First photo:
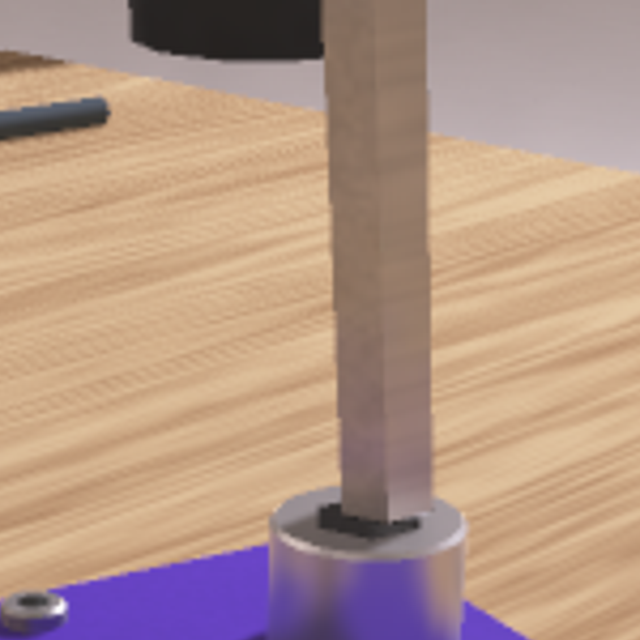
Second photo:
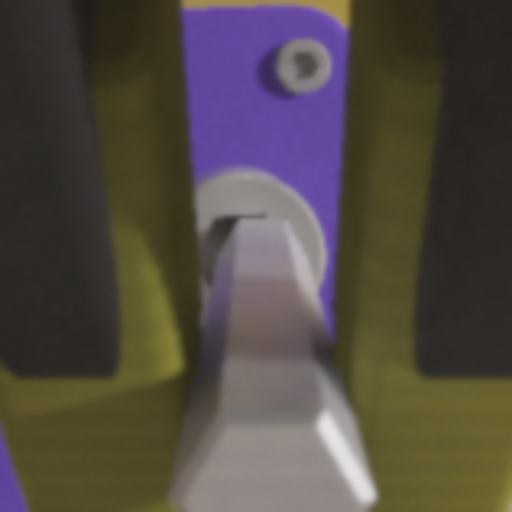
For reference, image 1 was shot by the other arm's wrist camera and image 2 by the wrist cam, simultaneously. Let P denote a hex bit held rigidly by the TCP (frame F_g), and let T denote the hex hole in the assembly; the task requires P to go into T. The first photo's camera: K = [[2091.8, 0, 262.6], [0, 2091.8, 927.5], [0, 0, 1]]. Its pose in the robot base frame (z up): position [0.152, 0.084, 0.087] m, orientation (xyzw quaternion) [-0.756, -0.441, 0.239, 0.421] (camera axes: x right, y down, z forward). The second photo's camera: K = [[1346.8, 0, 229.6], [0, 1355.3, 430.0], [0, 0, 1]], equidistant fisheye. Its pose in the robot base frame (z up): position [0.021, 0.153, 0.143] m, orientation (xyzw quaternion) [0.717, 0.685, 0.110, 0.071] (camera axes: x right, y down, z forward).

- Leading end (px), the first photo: [387, 507]
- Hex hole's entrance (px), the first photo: [368, 517]
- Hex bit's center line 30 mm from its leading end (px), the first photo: [375, 54]
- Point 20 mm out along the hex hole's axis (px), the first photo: [379, 223]
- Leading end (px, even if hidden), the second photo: [262, 256]
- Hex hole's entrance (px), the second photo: [241, 258]
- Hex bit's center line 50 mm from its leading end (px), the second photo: [268, 401]
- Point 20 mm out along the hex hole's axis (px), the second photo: [262, 296]
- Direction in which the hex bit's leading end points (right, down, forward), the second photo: [0.02, -0.26, 0.97]
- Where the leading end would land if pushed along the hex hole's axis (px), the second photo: [261, 255]
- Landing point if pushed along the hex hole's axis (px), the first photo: [387, 513]
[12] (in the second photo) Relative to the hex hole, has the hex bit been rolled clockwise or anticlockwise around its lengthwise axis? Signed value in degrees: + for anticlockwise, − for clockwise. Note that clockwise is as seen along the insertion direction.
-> -2
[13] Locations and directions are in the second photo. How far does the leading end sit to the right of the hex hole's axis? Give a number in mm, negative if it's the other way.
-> 1.6
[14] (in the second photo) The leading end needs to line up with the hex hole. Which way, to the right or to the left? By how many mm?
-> Left, 1.6 mm
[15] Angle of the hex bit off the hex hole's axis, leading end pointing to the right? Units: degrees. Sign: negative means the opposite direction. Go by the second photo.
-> 4
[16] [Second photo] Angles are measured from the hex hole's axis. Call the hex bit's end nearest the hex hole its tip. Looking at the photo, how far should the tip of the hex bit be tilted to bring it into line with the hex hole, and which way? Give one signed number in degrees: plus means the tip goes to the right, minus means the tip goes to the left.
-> -4°
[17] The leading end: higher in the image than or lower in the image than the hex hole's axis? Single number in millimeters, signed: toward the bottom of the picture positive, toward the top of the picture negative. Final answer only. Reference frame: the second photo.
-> -0.2
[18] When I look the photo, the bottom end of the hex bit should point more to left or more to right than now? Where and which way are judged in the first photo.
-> left
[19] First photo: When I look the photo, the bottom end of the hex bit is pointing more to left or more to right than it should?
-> right
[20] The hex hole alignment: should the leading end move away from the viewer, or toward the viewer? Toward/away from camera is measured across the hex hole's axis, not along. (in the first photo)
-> Toward
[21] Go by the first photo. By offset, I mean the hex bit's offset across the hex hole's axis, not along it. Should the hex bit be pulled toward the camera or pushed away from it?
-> pulled
